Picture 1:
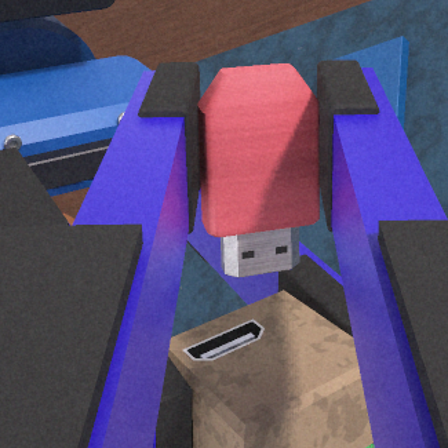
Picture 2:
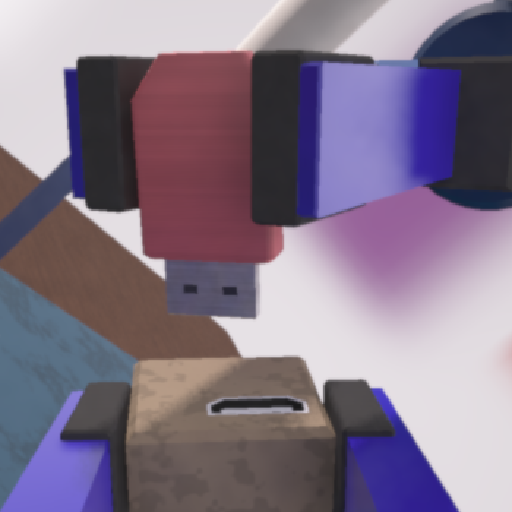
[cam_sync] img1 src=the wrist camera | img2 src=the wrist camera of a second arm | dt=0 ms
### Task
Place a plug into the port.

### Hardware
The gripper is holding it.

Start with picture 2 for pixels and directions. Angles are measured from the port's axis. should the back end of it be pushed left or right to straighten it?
right
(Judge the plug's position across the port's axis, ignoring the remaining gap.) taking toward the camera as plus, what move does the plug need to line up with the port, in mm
+3.0 mm
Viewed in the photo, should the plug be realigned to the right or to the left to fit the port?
Right
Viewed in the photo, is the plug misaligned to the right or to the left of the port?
Left
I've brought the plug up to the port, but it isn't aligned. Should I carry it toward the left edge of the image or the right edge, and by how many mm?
The right edge, 6.4 mm
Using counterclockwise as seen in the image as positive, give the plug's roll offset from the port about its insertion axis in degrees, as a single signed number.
-20
